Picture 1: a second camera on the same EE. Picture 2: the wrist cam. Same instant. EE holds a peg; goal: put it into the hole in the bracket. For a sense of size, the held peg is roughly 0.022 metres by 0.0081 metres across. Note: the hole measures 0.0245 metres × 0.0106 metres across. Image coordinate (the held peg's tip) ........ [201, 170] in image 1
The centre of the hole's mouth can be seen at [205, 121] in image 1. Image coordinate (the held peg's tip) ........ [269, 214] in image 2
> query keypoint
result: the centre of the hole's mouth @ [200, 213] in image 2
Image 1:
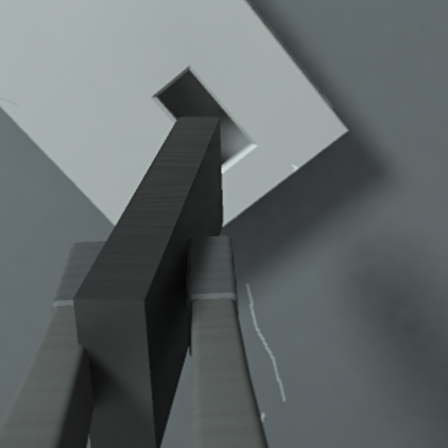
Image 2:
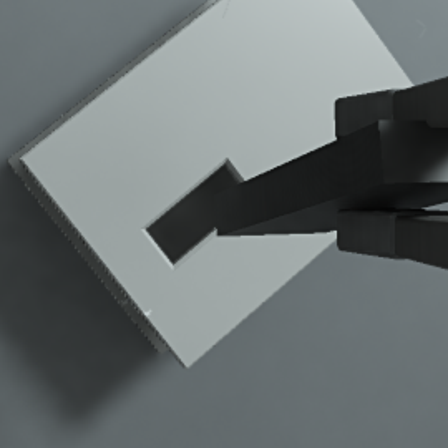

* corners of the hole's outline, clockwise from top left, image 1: [156, 97], [189, 70], [253, 145], [220, 170]
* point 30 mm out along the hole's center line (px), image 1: [207, 160]
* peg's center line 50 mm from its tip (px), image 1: [153, 290]
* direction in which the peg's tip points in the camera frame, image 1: [0.10, -0.38, 0.92]
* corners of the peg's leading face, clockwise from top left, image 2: [214, 194], [321, 192], [324, 233], [216, 236]
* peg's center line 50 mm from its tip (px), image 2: [383, 176]
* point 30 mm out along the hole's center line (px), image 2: [243, 218]
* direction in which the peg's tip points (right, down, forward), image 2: [-0.21, 0.14, 0.97]
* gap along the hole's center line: 40.8 mm
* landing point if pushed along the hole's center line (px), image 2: [207, 208]
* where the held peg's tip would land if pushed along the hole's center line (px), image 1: [200, 115]
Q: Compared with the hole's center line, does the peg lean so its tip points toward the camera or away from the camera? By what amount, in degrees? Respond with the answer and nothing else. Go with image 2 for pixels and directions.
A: away, 1°
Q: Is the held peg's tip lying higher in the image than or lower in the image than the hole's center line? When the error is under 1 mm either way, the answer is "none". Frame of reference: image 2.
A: higher
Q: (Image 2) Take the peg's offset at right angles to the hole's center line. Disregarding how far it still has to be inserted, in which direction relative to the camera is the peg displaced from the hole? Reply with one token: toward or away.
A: away
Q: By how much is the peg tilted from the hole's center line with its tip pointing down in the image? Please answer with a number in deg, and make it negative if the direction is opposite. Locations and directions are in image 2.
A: 8
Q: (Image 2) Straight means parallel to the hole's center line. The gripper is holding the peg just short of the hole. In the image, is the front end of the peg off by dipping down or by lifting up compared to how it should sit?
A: down
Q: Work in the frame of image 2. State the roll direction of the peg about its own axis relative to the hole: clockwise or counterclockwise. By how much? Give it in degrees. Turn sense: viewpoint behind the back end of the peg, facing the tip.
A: clockwise, 37°
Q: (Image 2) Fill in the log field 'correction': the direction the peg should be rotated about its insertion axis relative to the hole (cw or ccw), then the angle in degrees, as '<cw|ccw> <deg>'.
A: ccw 37
